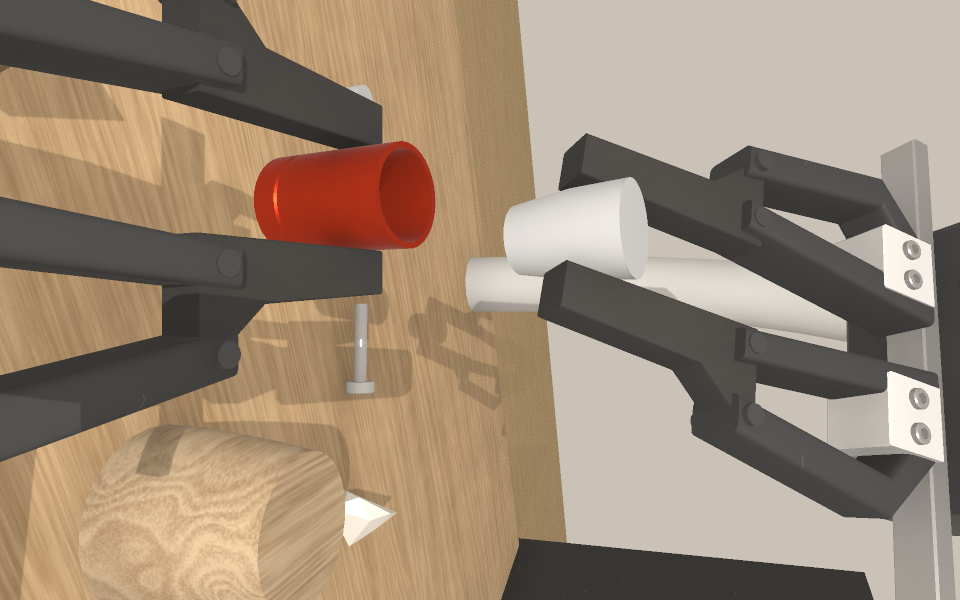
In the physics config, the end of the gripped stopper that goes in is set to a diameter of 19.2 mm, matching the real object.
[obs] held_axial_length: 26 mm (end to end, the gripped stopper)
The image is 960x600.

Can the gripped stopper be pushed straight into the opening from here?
Not yet. Swing the gripped stopper's back end 3° toward the bottom of the picture, pivoting on its leading end. Move the gripped stopper 11.2 mm toward the top of the picture and 11.9 mm toward the viewer. Then push it straight in.
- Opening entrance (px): [407, 195]
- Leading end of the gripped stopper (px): [519, 240]
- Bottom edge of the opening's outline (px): [411, 242]
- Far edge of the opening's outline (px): [431, 195]
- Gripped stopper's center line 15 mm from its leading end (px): [584, 233]
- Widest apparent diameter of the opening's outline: 94 px
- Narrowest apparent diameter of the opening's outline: 52 px
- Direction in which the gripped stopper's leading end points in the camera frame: [-0.87, 0.05, 0.49]
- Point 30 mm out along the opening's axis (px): [536, 183]
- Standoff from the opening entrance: 20.4 mm
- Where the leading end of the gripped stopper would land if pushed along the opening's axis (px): [439, 243]
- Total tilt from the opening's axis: 3°
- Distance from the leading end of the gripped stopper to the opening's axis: 16.4 mm
